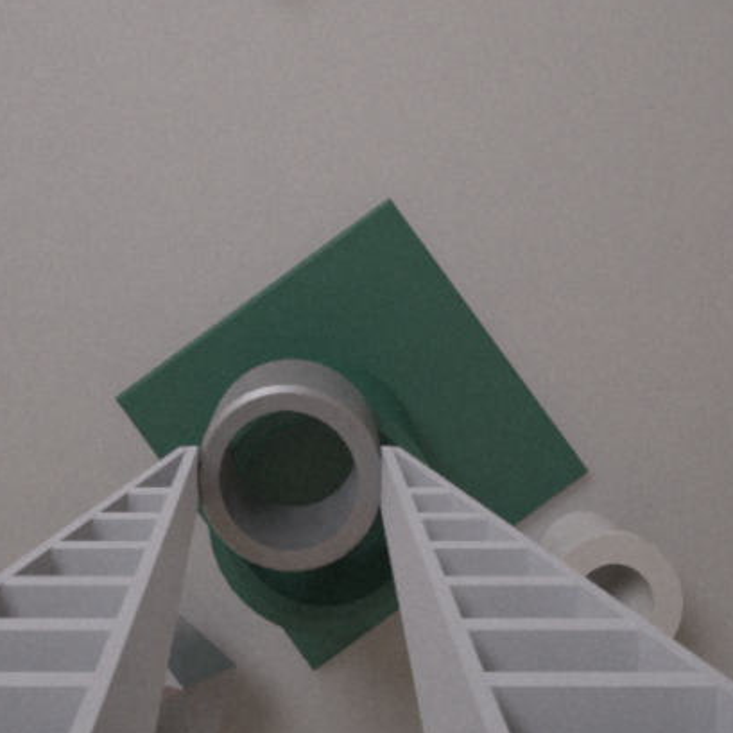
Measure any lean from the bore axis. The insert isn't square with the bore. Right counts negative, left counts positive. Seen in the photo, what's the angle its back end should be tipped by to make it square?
-4°
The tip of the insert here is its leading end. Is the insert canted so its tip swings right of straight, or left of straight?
Right
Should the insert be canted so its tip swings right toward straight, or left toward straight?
Left
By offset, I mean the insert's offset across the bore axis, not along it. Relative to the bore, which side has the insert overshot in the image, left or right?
Left
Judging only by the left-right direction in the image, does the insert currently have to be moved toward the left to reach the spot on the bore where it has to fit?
No
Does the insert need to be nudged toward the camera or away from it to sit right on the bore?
Away from it
